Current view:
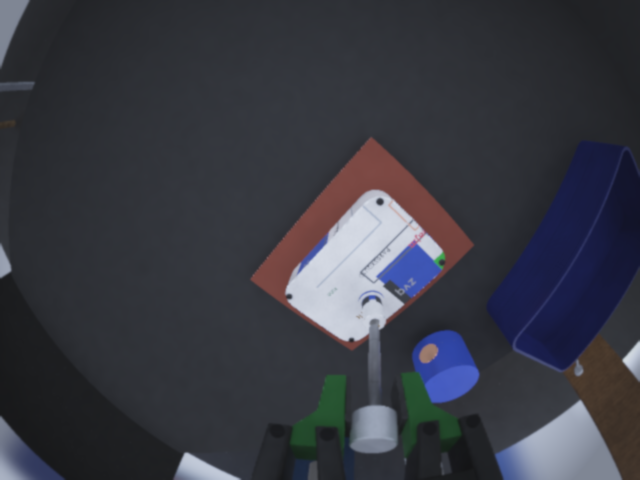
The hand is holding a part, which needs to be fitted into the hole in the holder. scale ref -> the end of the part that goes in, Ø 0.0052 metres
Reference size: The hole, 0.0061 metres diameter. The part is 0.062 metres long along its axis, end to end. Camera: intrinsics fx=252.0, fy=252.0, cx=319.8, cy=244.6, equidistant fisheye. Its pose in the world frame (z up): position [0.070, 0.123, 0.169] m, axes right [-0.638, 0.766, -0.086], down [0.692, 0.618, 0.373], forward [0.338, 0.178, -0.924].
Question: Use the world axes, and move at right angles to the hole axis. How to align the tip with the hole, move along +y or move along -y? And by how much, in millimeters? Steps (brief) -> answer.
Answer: Move right ≈ 0.7 mm, along [-0.79, 0.61, 0.00]
Move farther from the camera ≈ 11.8 mm, along [0.61, 0.79, 0.00]
y: 0.7 × 0.61 + 11.8 × 0.79 = 9.7 mm
Final answer: +y, 9.7 mm
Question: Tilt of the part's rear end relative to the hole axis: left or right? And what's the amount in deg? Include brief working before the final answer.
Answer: Tip at [373, 328]
50 mm back along its center line: [374, 418]
If it were straight, that would be at [384, 416]
The difference has a component of 9.9 px left
At about 2.82 px/mm, that's 9.9 / 2.82 = 3.5 mm
Its rear end leans asin(3.5 / 50) = 4° that way, so its tip points right
Final answer: left, 4 degrees
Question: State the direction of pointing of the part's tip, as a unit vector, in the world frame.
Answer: [-0.07, 0.03, -1.00]
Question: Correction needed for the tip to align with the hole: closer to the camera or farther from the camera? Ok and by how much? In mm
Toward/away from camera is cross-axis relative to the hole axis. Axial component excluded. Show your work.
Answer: Tip at [373, 328], hole at [374, 323]
Gap along the axis ≈ 18.1 mm
Pushed straight in, it lands at [370, 307]
Its miss has a component of 16.1 px closer to the camera
Scale that way ≈ 1.36 px/mm
Offset = 16.1 / 1.36 = 11.8 mm
Final answer: farther, 11.8 mm
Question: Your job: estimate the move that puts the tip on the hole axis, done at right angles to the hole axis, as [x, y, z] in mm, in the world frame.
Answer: [6.6, 9.8, 0.0]
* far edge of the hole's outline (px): [375, 326]
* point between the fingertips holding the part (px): [372, 385]
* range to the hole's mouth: 15.0 cm
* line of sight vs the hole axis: 40 degrees
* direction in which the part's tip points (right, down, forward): [0.15, -0.40, 0.90]
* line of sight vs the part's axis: 43 degrees
